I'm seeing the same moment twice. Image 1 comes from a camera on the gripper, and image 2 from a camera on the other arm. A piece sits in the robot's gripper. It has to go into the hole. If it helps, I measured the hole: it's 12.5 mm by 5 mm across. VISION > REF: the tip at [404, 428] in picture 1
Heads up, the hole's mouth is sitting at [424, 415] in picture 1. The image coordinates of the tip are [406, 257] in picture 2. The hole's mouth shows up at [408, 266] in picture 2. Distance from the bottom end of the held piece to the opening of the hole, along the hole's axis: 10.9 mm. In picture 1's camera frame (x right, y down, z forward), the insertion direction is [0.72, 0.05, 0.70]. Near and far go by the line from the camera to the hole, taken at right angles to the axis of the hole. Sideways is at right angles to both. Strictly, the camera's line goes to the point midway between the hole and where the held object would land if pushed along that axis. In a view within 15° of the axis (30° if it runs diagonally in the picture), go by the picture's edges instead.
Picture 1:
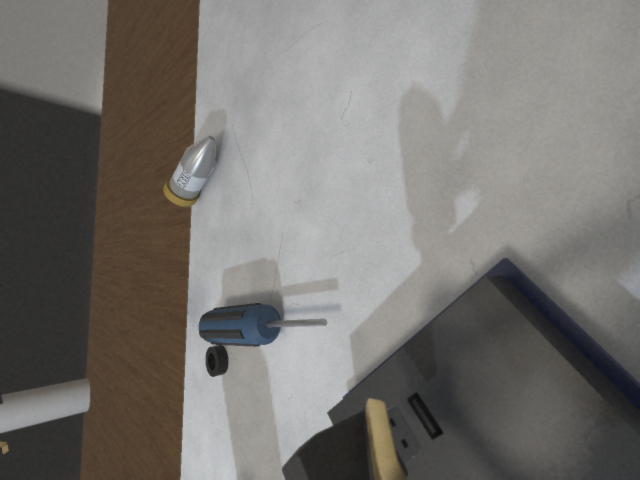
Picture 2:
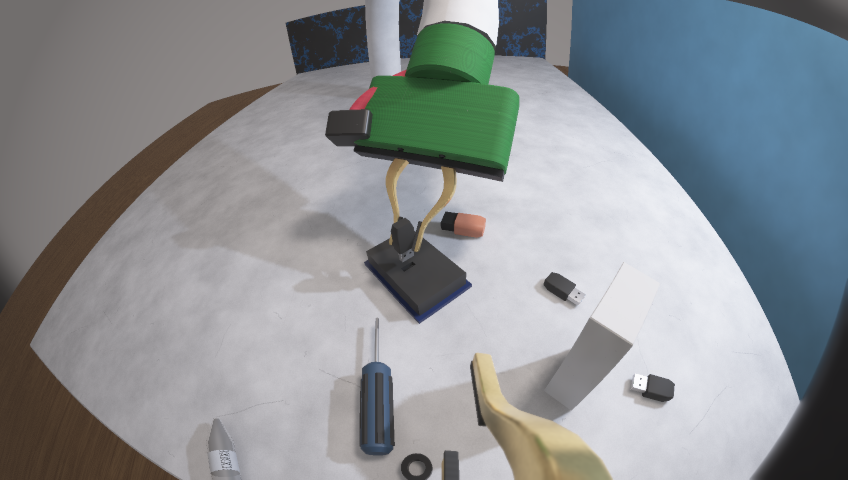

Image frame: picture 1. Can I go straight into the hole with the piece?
Yes. It's lined up and straight, so slide it straight in.

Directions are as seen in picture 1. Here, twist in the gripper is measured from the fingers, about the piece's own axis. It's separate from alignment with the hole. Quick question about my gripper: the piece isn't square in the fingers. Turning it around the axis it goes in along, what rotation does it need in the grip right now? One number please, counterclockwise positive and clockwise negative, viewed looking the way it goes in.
30.7°

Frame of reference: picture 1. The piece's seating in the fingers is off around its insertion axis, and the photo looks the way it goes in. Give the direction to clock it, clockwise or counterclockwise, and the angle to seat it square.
counterclockwise, 30.7°
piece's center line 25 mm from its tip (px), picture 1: [343, 468]
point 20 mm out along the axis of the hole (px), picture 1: [385, 440]
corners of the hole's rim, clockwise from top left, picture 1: [406, 399], [416, 391], [444, 433], [432, 440]
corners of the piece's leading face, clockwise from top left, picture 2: [399, 259], [411, 252], [414, 255], [402, 262]
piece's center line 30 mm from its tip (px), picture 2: [402, 230]
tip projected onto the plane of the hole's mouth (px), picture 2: [408, 266]
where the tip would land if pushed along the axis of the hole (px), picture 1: [424, 416]

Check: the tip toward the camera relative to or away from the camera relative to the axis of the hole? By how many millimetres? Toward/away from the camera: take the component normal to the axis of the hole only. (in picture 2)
0.0 mm
